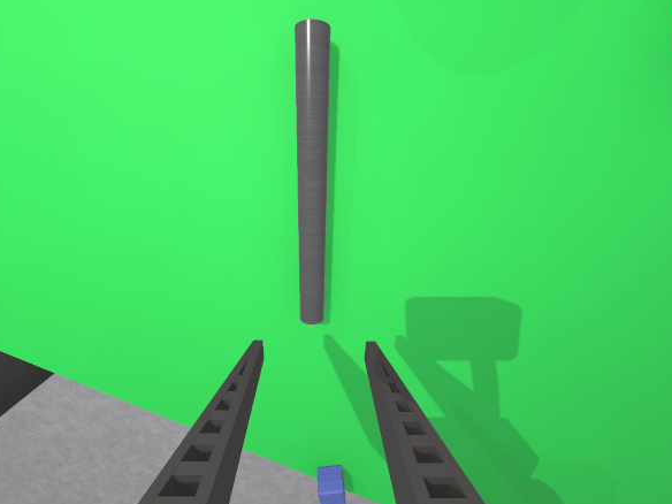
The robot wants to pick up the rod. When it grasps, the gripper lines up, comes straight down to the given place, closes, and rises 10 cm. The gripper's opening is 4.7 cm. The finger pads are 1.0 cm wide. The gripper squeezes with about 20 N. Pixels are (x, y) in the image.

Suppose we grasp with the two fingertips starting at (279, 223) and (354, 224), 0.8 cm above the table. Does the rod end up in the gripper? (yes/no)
yes
